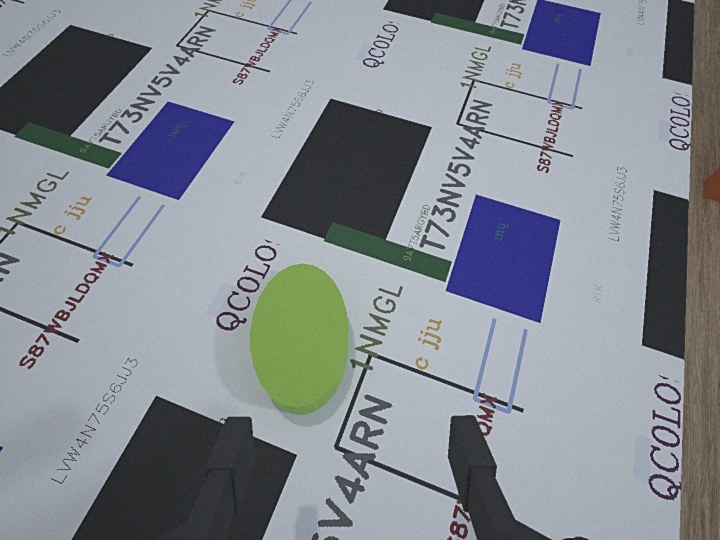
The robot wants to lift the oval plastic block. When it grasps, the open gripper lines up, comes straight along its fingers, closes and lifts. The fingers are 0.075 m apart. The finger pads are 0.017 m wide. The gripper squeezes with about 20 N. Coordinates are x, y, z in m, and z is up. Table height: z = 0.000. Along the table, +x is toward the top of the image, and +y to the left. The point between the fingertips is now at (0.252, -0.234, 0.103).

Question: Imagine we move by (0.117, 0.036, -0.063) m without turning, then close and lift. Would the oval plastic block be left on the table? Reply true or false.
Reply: true
